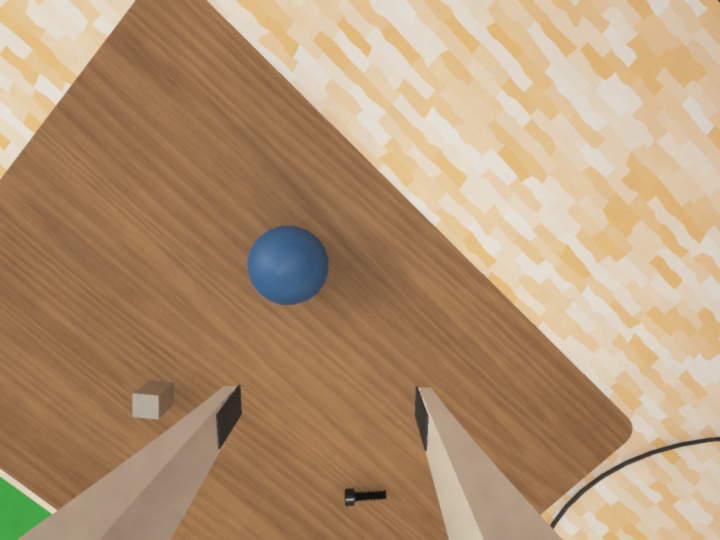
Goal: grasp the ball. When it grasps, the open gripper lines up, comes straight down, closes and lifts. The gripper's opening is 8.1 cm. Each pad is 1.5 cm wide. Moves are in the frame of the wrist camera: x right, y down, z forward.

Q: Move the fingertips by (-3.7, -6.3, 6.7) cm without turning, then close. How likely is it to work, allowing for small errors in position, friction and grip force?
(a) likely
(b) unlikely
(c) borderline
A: a
